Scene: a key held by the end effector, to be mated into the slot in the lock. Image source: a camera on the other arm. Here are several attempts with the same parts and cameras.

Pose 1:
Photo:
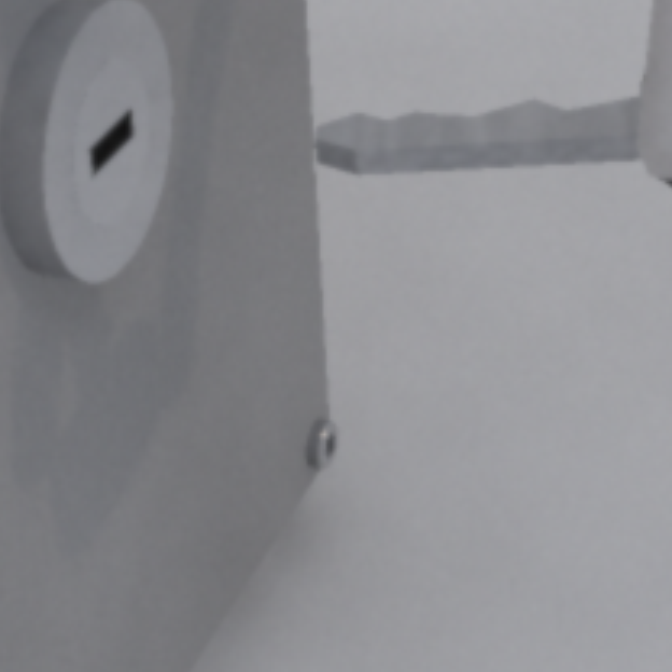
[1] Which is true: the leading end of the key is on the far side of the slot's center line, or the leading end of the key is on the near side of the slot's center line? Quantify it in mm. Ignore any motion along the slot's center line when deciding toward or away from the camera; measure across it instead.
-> 4.5 mm to the far side
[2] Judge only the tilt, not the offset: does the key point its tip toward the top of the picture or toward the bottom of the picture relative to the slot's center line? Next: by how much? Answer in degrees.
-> 9° down
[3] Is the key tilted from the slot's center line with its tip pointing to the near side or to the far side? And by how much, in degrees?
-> 16° to the near side
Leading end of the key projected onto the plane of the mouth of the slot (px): (138, 127)
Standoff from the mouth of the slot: 14.6 mm

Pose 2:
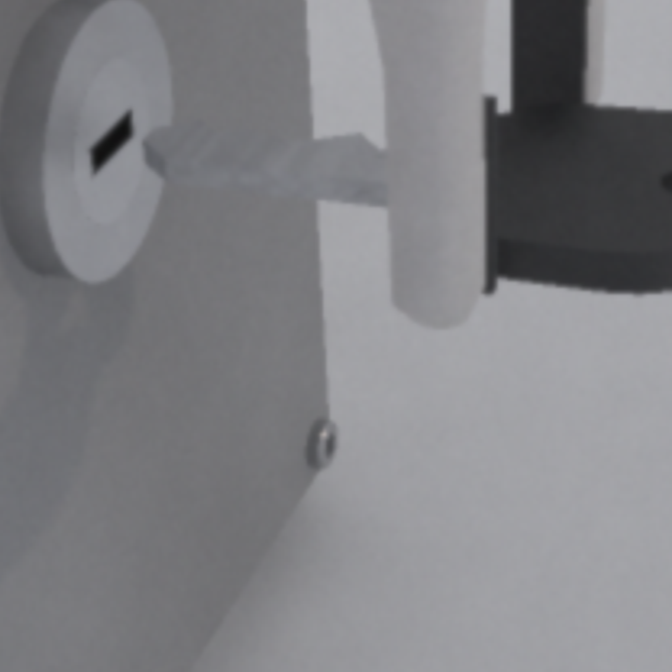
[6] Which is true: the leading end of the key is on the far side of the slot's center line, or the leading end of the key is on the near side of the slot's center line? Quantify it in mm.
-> 0.0 mm
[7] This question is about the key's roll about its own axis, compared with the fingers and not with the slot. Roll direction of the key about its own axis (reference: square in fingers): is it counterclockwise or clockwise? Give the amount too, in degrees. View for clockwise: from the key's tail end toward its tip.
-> 0°
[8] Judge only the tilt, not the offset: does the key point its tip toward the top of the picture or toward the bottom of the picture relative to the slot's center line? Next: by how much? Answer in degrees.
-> 0°
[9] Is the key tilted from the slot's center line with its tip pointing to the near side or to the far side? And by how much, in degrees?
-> 0°
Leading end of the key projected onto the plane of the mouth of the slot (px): (111, 141)
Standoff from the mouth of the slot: 3.2 mm
